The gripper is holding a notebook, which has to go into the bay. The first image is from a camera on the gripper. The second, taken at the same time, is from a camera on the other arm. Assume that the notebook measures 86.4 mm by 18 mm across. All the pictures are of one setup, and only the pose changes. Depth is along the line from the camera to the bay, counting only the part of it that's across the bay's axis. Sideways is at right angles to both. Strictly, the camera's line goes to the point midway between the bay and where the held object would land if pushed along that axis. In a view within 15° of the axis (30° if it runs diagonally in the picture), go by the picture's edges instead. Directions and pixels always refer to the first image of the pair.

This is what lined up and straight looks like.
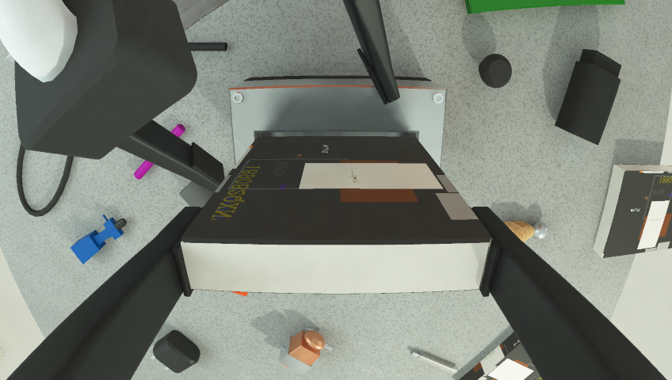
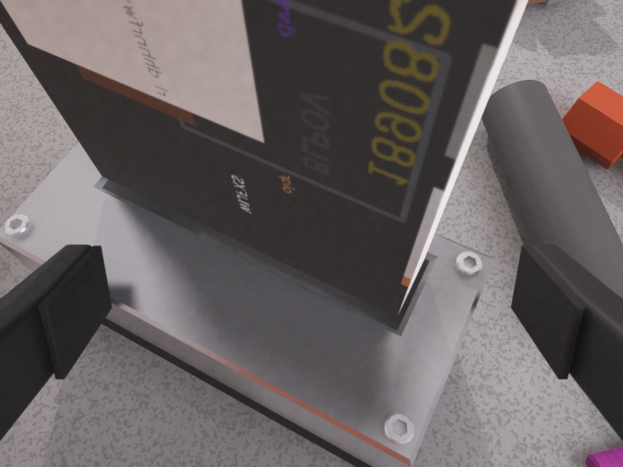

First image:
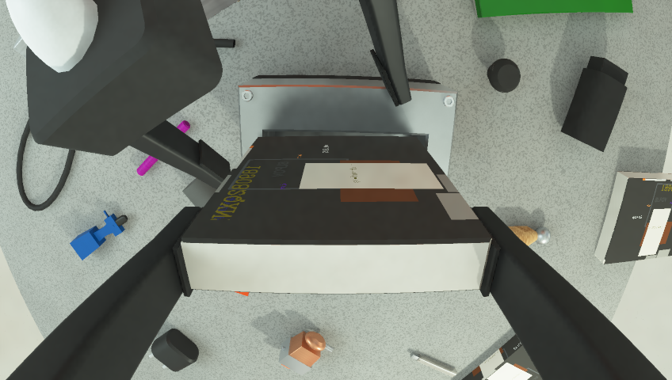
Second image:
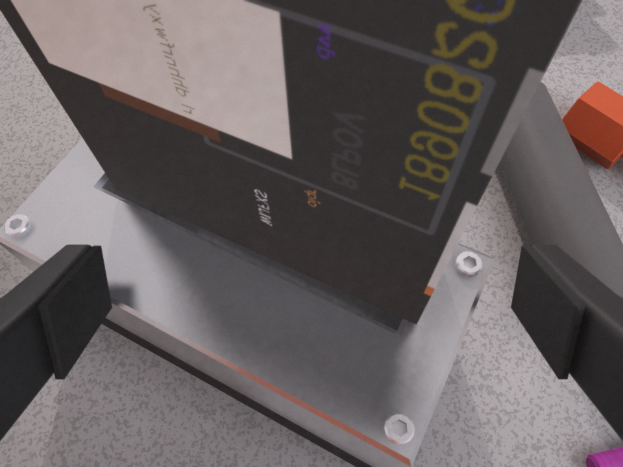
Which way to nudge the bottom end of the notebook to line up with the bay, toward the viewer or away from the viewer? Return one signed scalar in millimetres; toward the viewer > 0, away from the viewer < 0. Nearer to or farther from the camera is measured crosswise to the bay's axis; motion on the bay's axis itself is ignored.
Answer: -0.3
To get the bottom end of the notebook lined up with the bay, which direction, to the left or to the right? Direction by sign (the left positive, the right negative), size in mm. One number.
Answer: -4.5
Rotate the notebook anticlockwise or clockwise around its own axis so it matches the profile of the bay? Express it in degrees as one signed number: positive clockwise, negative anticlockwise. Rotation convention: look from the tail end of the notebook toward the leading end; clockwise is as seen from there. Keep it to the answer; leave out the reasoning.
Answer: 1
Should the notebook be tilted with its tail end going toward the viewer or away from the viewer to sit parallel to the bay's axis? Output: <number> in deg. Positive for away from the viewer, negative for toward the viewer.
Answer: 0
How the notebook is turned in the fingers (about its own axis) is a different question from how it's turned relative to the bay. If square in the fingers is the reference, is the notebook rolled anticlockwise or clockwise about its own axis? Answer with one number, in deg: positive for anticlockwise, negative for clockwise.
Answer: 0
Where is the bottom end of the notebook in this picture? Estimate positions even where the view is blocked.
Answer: [337, 151]
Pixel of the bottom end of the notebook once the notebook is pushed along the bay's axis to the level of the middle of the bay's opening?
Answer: [337, 151]

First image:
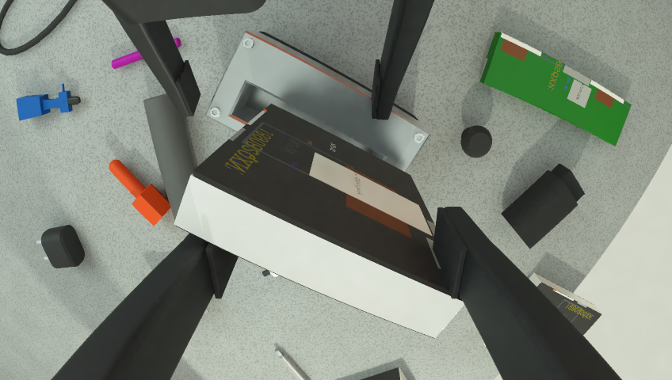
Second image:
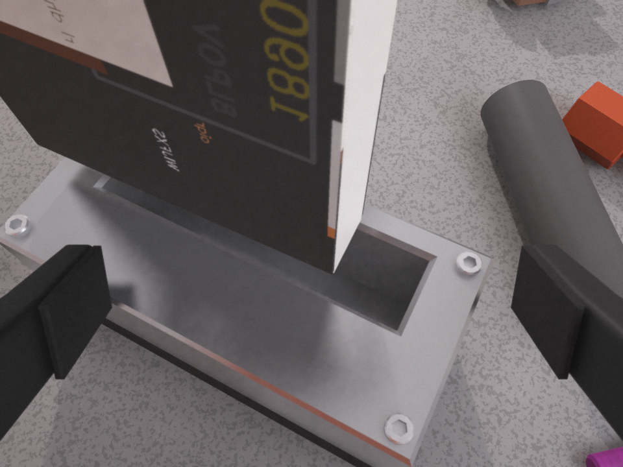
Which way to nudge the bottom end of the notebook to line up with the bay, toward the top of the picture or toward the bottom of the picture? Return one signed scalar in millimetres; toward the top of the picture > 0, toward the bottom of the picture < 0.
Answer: 8.0
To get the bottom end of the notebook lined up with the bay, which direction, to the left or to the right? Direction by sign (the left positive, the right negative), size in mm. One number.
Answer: 15.5
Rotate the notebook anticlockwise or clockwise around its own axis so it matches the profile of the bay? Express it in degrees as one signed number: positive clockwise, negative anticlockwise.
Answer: 2
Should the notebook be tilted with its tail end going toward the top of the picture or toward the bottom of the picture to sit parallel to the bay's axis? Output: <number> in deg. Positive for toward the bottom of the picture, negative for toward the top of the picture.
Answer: 0
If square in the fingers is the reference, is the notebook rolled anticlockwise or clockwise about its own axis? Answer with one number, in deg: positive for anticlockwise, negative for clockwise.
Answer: -28
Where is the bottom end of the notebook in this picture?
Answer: [335, 152]
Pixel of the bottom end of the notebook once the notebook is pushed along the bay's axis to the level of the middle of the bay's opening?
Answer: [335, 148]

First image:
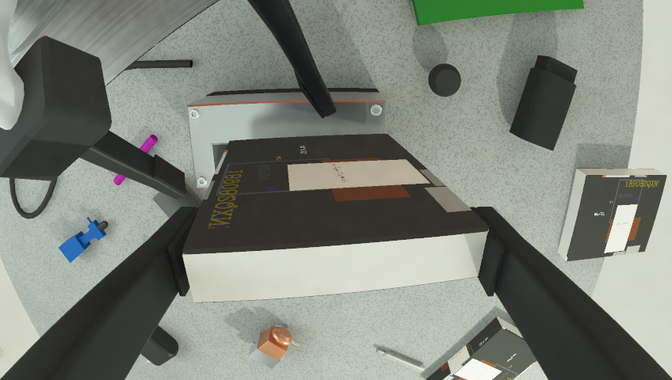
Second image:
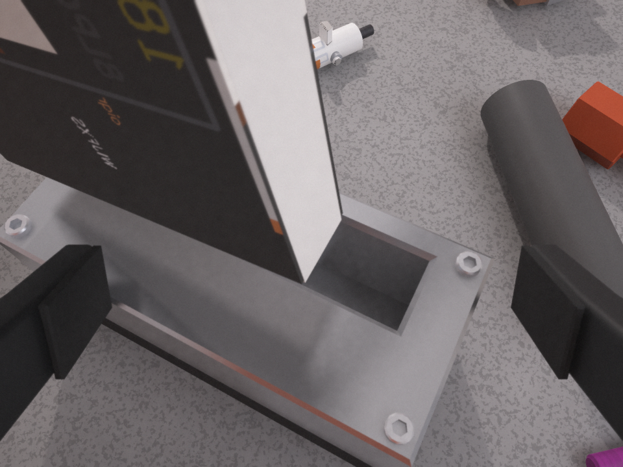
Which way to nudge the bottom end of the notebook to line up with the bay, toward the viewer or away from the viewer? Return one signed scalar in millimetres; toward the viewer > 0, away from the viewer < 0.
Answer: -16.1
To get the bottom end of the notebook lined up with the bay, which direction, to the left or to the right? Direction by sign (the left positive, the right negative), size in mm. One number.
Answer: 12.8
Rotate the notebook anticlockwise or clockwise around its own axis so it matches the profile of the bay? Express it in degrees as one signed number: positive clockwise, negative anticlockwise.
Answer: 0
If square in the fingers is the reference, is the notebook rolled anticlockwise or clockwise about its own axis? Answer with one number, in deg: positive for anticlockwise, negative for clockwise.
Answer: 0
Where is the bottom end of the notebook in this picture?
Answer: [309, 151]
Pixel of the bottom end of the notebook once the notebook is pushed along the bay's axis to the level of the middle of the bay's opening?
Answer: [311, 142]

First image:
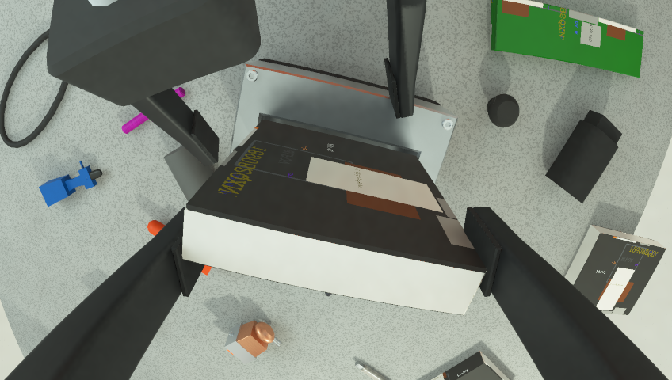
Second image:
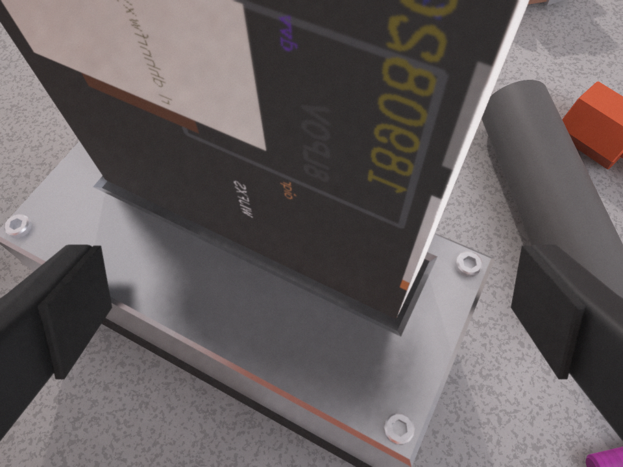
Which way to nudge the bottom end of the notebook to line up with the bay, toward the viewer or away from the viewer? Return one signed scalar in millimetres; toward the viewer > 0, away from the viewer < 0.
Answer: 0.3
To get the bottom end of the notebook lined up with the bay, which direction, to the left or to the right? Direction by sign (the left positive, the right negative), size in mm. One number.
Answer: 0.0
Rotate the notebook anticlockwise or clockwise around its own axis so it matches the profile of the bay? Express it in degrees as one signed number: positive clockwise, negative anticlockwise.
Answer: 0
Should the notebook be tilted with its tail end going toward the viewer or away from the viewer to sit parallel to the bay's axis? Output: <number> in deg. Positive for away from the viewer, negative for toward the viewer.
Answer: 0
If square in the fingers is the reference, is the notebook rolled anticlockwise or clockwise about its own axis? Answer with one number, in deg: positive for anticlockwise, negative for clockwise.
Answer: -14
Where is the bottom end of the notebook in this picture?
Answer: [336, 151]
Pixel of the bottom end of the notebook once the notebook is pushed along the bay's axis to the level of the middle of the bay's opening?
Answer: [336, 151]

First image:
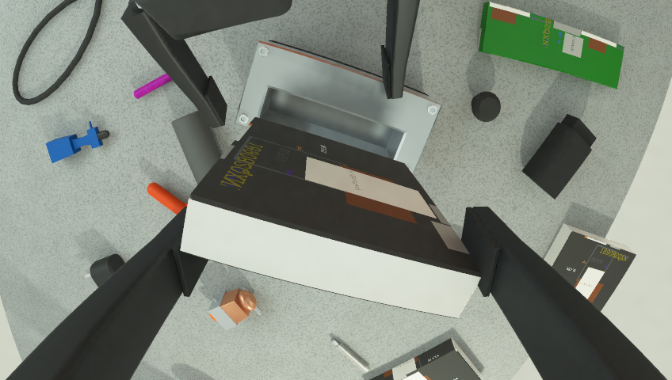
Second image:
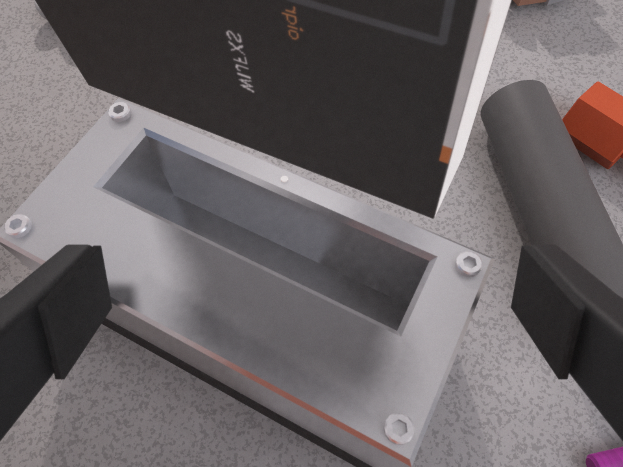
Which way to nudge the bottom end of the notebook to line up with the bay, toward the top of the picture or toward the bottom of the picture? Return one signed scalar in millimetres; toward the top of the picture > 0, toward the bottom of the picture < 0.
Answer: 10.4
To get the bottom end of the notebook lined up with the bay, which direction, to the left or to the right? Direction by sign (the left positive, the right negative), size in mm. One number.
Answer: -2.7
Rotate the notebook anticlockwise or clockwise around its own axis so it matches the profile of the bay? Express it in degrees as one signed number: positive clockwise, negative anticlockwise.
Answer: 0
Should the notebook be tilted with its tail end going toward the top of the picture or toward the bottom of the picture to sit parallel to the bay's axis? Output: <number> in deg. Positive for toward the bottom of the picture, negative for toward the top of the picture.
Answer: 1
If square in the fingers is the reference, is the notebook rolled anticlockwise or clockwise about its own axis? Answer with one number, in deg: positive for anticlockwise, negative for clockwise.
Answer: -19
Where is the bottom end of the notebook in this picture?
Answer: [326, 154]
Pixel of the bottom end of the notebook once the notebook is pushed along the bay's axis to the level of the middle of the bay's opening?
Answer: [327, 141]
